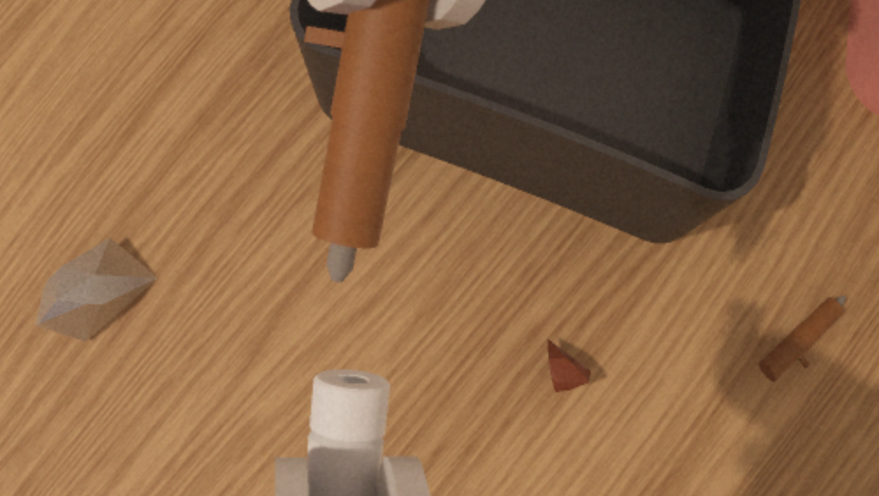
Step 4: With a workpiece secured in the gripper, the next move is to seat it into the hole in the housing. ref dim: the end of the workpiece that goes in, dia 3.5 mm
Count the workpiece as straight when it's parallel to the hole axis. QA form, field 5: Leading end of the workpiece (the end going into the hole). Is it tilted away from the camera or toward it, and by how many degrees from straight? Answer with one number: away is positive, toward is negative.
7°
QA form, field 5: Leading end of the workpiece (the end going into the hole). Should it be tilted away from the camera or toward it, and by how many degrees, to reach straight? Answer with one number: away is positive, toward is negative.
-7°
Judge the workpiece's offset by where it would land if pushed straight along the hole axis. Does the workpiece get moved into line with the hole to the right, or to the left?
right
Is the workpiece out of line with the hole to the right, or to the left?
left
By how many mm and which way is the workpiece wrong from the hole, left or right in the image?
3.2 mm left
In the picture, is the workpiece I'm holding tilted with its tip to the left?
Yes
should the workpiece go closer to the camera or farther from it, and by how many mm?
closer to the camera, 5.4 mm
